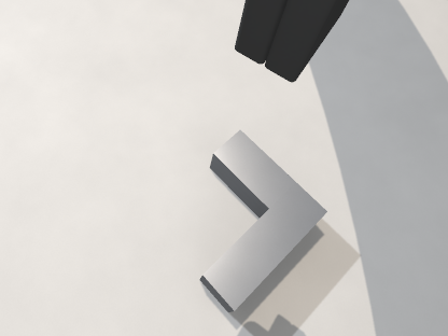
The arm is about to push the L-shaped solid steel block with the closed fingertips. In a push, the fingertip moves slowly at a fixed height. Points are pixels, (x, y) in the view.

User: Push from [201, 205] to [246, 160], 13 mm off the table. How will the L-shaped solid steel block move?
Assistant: It slides, and turns clockwise by about 30° (seen from above).
